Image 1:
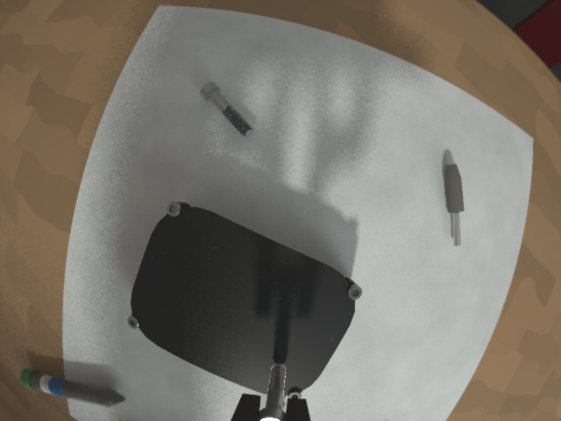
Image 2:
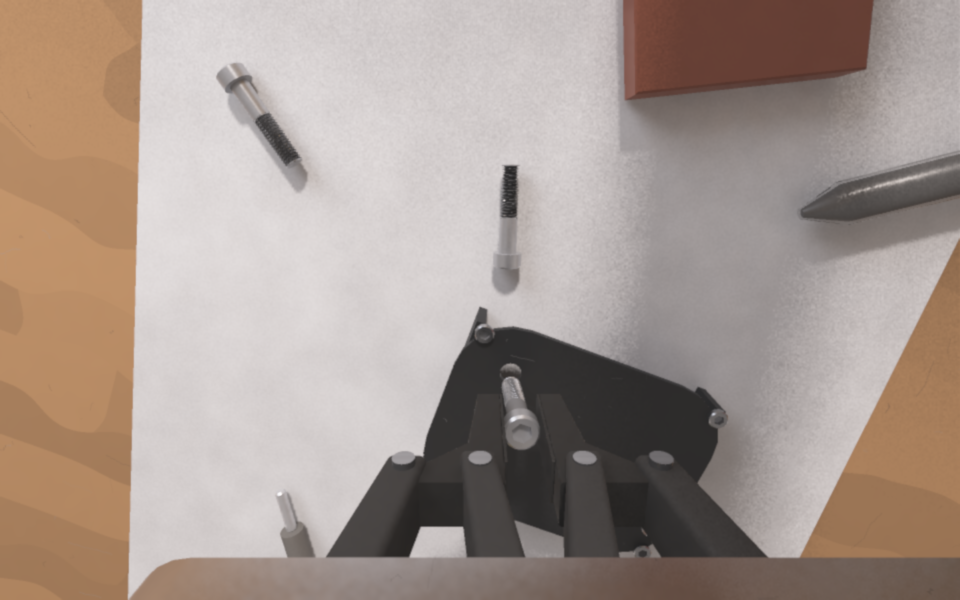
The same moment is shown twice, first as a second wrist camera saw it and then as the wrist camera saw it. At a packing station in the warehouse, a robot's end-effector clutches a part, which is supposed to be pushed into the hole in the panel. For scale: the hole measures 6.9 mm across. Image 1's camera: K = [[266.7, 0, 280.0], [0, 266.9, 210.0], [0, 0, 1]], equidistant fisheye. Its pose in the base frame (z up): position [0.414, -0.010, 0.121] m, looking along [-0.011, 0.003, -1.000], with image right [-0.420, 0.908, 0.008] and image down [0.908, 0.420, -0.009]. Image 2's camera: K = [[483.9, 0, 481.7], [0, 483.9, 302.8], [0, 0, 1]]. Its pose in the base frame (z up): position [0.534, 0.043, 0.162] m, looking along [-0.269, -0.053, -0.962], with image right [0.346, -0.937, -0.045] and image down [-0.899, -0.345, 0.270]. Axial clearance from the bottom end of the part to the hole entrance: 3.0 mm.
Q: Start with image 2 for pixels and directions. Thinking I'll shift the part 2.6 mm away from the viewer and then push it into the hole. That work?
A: Not yet. That move goes the wrong way. Swing the part's back end 4° to the left and 4° away from the viewer, pivoting on its tip. Move the part 2.6 mm toward the viewer. Then slide it straight in.
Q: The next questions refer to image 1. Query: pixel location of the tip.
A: (278, 369)
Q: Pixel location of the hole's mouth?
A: (278, 370)
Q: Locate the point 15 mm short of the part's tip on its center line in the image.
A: (275, 392)
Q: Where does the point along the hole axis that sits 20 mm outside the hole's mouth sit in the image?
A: (278, 398)
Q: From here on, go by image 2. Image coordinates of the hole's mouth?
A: (510, 373)
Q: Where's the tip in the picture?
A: (511, 385)
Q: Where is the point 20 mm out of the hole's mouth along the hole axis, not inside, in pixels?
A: (511, 403)
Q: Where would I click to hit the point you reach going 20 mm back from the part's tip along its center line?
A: (517, 412)
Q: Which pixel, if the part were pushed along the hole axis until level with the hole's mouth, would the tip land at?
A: (510, 381)
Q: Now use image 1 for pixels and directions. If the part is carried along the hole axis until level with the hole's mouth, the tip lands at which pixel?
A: (278, 365)
